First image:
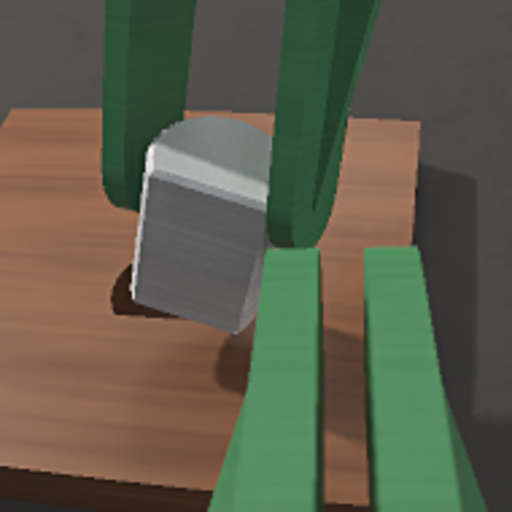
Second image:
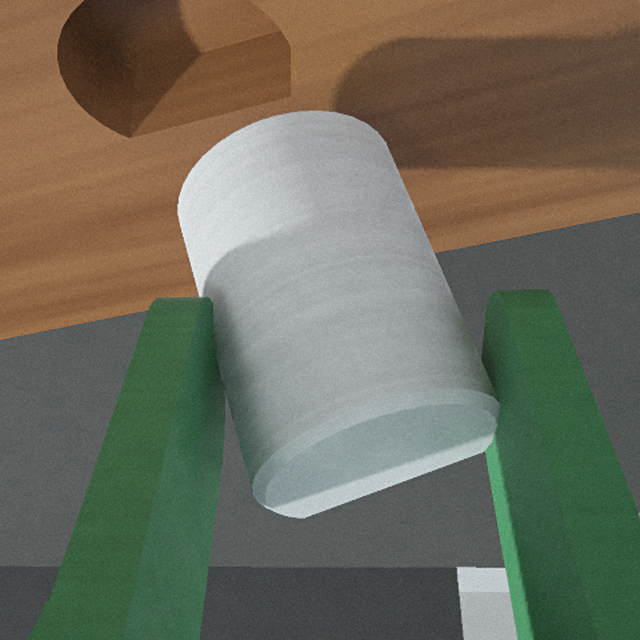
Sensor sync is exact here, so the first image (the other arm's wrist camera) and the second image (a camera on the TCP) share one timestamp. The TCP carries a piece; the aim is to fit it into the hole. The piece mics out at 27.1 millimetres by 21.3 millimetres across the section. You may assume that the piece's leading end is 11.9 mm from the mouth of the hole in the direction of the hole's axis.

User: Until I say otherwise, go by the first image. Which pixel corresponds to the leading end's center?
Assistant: x=194, y=293

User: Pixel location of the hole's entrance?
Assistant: x=171, y=291

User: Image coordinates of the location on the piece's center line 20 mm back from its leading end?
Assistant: x=207, y=230

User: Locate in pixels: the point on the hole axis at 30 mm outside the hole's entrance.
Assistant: x=150, y=192

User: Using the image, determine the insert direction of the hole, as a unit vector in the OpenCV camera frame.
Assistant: [0.03, 0.65, 0.76]

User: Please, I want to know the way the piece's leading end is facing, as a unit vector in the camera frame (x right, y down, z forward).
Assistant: [-0.22, 0.59, 0.77]

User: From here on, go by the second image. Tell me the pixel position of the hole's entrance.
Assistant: x=178, y=73

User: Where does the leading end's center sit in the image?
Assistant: x=285, y=188

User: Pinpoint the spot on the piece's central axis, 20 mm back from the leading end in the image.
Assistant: x=331, y=320

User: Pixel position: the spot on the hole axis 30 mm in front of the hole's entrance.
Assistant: x=167, y=287

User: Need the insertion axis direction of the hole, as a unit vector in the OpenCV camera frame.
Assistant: [-0.03, -0.90, 0.43]

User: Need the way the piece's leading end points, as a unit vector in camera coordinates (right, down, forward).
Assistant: [-0.28, -0.84, 0.47]

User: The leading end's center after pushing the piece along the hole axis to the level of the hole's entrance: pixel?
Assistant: x=283, y=113

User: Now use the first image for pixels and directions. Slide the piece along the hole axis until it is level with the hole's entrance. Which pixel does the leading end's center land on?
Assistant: x=201, y=330

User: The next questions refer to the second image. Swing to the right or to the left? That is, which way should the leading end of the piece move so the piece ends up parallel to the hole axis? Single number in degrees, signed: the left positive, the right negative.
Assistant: -14

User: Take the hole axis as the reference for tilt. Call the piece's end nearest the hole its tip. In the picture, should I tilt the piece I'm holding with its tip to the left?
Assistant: No

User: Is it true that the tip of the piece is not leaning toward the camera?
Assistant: Yes

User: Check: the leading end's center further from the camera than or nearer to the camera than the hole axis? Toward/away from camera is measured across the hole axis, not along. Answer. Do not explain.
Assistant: Further

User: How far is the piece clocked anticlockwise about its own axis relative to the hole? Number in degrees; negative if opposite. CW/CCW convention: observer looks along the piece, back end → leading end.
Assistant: -5

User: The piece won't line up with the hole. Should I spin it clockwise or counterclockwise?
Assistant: Spin it 5° counterclockwise.

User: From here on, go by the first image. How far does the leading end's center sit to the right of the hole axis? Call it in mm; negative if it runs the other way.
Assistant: 5

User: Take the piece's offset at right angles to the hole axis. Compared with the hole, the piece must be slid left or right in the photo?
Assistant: Left

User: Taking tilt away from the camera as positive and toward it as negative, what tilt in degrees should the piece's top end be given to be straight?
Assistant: +7°

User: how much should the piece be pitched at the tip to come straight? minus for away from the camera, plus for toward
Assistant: +7°
